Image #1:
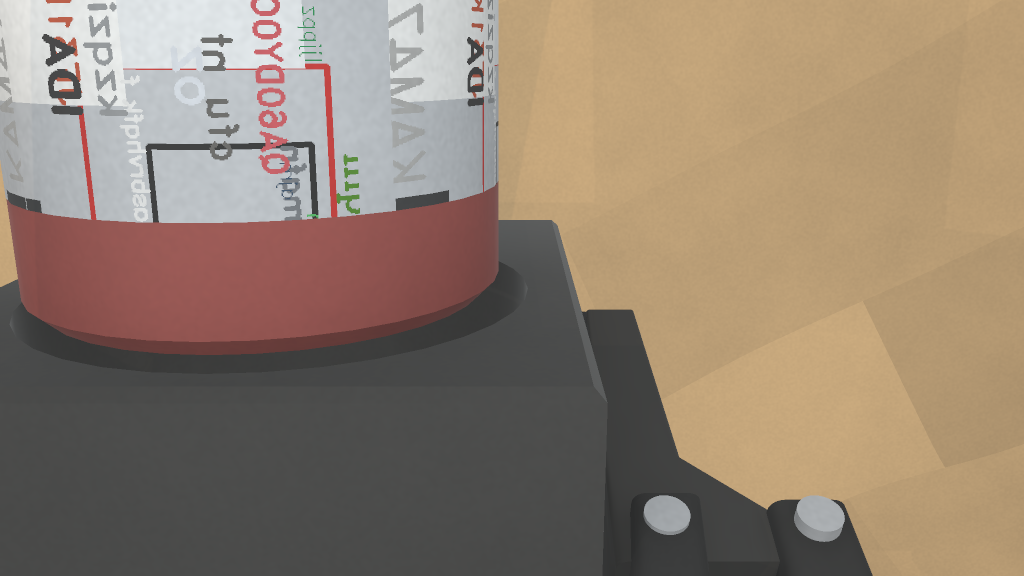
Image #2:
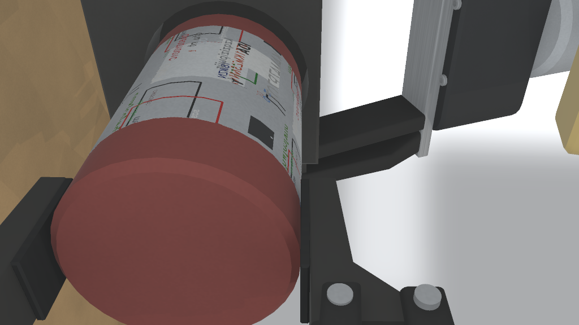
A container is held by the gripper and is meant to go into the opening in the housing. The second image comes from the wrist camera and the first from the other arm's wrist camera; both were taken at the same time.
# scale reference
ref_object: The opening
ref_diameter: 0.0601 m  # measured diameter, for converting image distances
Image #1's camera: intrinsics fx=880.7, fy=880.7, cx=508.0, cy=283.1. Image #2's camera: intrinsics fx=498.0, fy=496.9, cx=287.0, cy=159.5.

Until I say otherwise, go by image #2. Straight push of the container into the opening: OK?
Yes. It's lined up and straight, so push it straight in.
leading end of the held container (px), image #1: [275, 286]
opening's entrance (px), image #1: [285, 288]
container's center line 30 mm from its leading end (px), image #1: [258, 35]
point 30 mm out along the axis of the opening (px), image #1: [268, 36]
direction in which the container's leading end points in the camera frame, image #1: [0.00, 0.97, 0.26]
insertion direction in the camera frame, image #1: [0.00, 0.97, 0.26]
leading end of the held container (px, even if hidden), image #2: [226, 86]
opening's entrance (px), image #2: [226, 83]
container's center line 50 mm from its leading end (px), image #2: [203, 165]
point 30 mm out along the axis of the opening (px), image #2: [214, 125]
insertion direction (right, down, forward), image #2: [0.03, -0.57, 0.82]
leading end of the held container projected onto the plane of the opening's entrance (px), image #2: [226, 86]
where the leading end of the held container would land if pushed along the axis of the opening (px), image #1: [275, 287]
